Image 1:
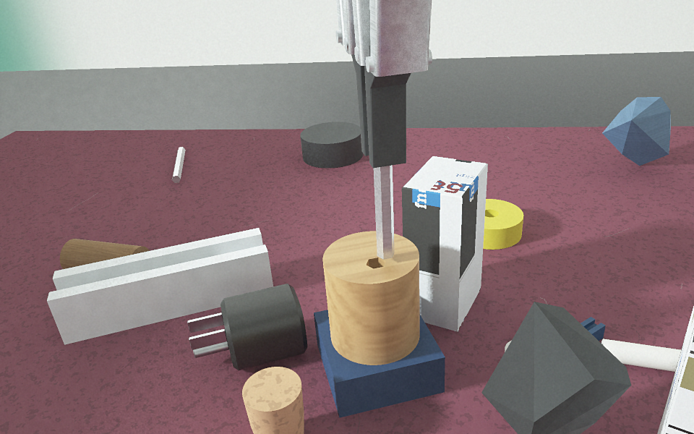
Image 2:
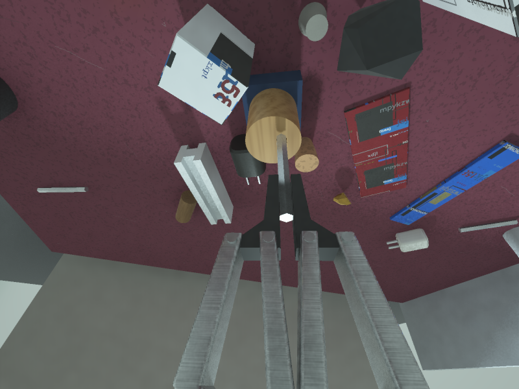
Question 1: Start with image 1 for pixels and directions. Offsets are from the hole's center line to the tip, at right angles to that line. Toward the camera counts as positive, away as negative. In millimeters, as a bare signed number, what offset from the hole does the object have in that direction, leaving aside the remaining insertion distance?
-1.5

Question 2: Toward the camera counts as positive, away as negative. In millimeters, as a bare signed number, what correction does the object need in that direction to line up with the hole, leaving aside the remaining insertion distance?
1.5

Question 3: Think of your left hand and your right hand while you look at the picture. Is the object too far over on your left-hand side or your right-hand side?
It's too far over on the right-hand side.

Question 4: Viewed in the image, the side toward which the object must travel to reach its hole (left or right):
Left

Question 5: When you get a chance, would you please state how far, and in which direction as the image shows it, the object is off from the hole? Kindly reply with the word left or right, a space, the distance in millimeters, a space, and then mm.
right 4.1 mm
